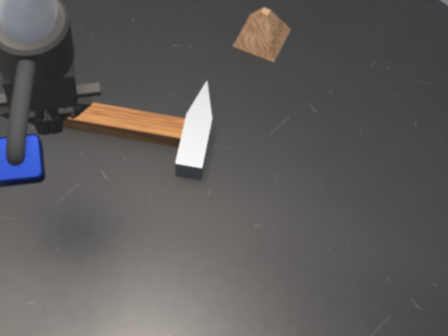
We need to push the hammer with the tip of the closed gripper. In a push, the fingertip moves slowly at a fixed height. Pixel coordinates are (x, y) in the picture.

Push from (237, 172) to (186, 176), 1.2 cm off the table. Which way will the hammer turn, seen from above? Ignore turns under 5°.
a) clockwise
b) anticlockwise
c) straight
a
